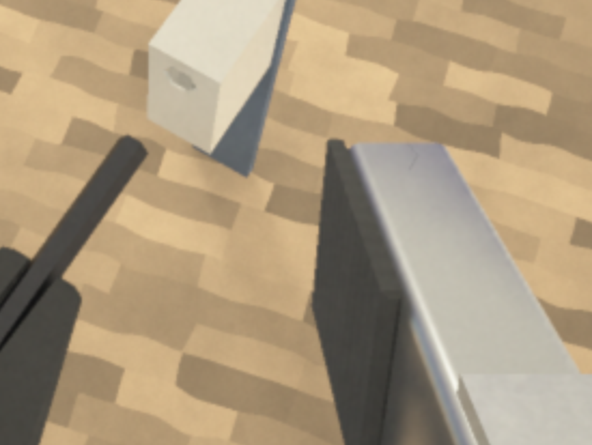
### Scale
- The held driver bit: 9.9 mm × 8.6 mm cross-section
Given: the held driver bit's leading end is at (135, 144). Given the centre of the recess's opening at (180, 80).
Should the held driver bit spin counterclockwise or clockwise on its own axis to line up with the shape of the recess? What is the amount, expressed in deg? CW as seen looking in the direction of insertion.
Can't tell exactly from this view: somewhere between 11.0 deg clockwise and 18.0 deg counterclockwise. A closer look or another angle would help.

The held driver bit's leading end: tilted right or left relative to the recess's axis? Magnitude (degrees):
right, 0.1 deg

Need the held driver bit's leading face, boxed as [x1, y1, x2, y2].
[123, 135, 146, 152]

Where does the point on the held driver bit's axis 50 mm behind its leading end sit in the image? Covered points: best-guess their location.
(36, 283)

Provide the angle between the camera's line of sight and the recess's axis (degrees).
64.1 deg

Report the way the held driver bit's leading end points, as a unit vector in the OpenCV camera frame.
[0.53, -0.78, 0.34]

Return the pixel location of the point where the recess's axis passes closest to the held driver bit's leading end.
(135, 144)

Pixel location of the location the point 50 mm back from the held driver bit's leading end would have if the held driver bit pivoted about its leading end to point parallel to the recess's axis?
(36, 283)

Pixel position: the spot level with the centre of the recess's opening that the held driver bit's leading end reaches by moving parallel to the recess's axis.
(180, 80)
